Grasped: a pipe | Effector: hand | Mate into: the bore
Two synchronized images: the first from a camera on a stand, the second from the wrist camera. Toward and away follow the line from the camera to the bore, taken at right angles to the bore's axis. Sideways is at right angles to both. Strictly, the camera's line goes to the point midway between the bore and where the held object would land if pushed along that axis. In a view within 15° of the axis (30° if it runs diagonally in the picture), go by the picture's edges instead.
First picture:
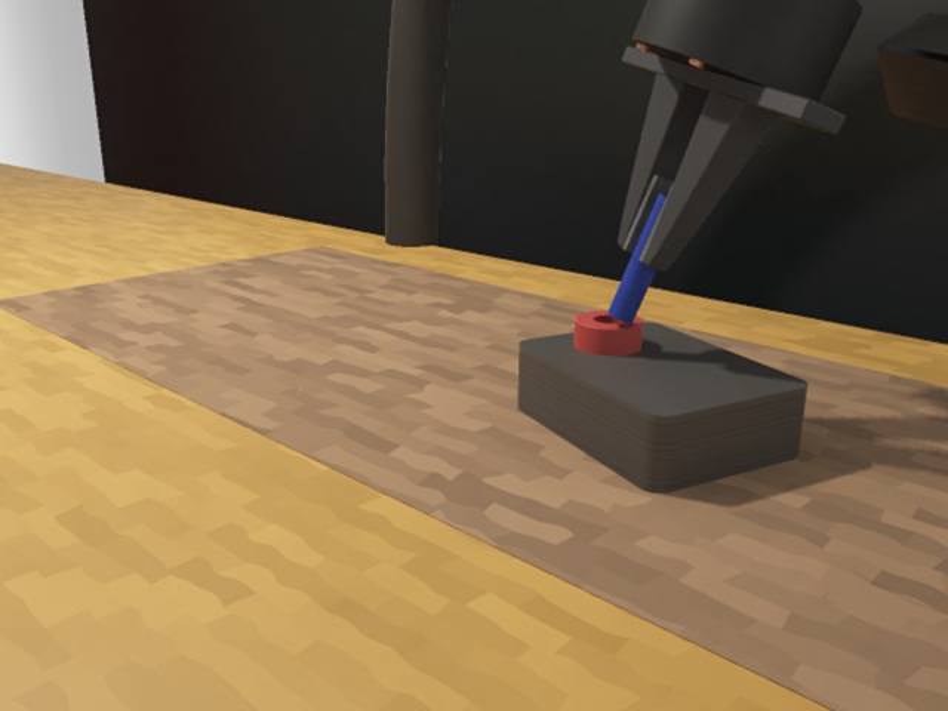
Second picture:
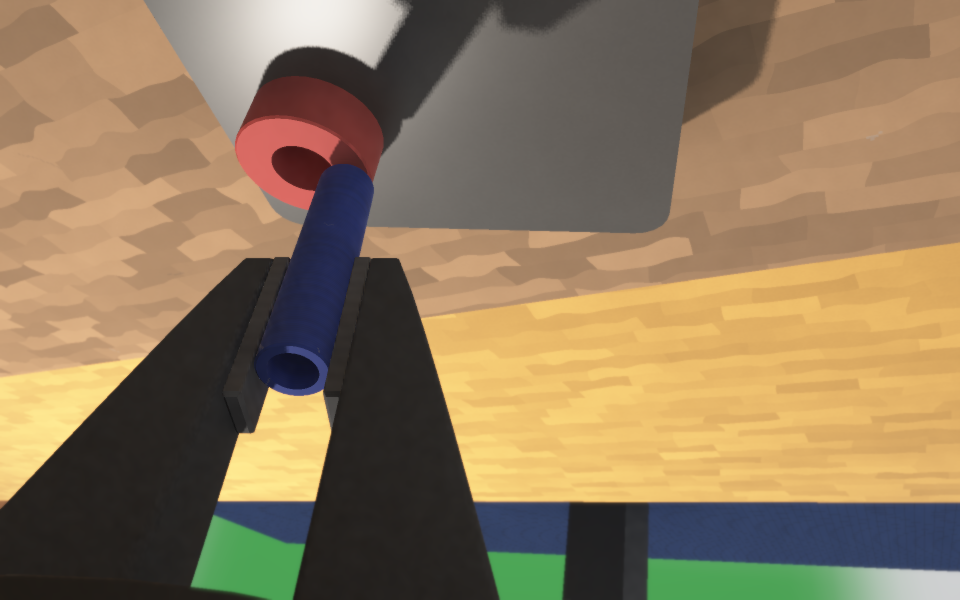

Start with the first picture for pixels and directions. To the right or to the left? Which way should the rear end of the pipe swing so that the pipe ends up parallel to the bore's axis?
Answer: left
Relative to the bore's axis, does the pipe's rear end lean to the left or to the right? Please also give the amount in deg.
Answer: 20° right
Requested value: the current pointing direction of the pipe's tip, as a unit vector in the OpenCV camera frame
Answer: [-0.35, 0.88, 0.32]
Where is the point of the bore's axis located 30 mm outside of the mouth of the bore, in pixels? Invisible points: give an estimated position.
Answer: [613, 240]
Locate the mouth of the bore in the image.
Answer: [608, 319]
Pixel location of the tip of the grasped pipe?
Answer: [620, 317]
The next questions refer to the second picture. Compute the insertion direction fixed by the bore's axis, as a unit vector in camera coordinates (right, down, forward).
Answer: [0.15, -0.84, 0.52]
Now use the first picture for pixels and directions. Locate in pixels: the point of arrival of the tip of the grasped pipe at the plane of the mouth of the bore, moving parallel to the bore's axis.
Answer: [619, 325]
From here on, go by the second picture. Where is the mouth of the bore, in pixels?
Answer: [303, 169]
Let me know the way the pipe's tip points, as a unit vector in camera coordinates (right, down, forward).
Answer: [0.00, -0.64, 0.76]
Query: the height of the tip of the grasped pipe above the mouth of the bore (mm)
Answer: 3.2
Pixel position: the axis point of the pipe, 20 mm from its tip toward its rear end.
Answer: [327, 252]
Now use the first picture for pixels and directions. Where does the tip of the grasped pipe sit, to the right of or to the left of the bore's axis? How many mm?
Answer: 4.1 mm right
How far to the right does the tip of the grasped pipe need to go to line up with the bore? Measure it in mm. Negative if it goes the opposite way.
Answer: -4.1
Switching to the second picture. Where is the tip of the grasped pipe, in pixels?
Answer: [346, 188]
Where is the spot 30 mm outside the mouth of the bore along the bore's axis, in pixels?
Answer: [251, 305]
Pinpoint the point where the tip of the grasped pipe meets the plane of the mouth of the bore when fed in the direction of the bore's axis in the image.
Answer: [350, 175]
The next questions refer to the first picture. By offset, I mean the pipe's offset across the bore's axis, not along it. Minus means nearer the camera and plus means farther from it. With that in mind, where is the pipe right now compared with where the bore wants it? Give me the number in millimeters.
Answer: -8.0 mm
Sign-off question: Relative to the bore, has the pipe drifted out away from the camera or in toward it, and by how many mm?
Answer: In toward the camera, 8.0 mm
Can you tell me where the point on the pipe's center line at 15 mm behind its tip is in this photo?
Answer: [636, 280]
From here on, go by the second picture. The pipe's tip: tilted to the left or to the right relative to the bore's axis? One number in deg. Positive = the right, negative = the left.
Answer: 0
